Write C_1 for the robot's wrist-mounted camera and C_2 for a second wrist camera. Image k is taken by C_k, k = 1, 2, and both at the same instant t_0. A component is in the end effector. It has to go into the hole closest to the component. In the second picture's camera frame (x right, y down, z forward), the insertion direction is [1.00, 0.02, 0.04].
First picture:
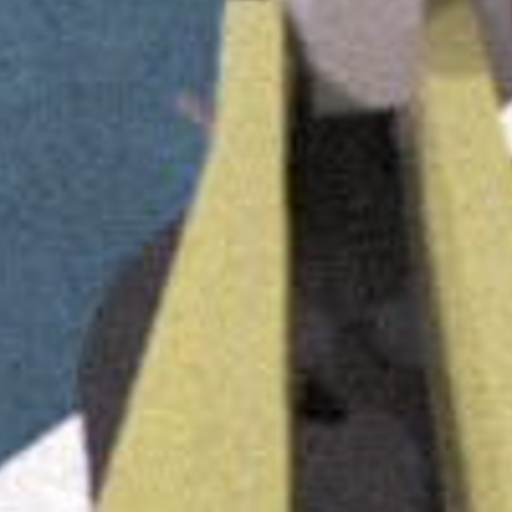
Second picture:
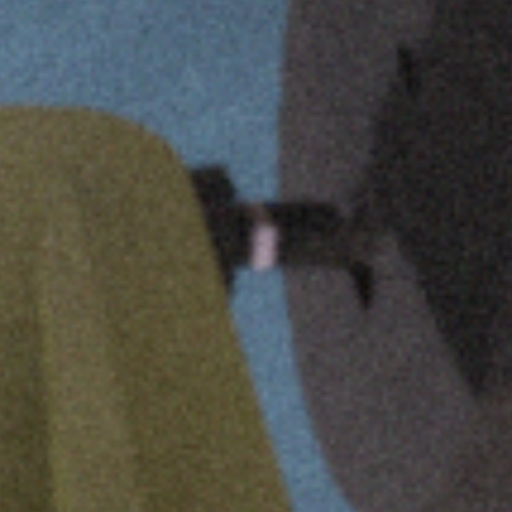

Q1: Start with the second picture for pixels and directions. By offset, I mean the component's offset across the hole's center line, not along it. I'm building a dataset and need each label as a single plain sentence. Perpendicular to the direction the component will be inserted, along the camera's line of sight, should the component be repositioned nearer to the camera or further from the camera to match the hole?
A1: It should be repositioned nearer to the camera.
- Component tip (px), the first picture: [344, 355]
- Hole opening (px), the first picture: [325, 392]
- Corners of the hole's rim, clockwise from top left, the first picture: [303, 362], [354, 364], [348, 425], [295, 422]
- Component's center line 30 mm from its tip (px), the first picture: [342, 79]
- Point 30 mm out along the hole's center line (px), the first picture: [320, 115]
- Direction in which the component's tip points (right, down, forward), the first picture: [0.02, 0.89, 0.46]
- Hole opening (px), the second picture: [361, 273]
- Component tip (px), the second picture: [340, 235]
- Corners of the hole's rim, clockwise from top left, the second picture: [356, 225], [376, 282], [366, 324], [347, 266]
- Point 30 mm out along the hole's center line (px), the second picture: [31, 267]
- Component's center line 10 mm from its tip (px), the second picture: [233, 232]
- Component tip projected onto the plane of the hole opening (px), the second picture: [355, 235]
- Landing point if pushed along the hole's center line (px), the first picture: [345, 367]
